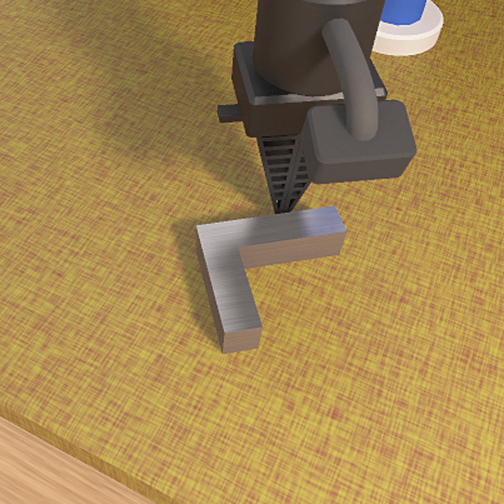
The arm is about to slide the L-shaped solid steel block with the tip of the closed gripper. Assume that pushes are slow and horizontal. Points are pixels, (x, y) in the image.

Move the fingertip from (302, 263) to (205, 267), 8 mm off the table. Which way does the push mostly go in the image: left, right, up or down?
left

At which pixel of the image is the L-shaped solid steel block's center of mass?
(254, 261)

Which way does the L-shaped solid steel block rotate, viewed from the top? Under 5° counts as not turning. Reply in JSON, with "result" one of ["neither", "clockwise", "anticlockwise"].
{"result": "neither"}
